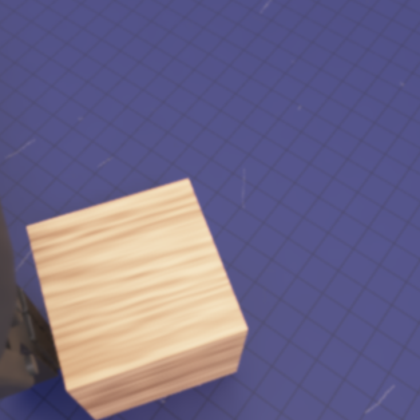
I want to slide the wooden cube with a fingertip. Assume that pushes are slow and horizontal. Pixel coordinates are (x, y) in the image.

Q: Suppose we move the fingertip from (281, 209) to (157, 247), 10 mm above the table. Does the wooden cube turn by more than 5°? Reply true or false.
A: true

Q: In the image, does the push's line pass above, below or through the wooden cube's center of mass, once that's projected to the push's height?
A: Above it
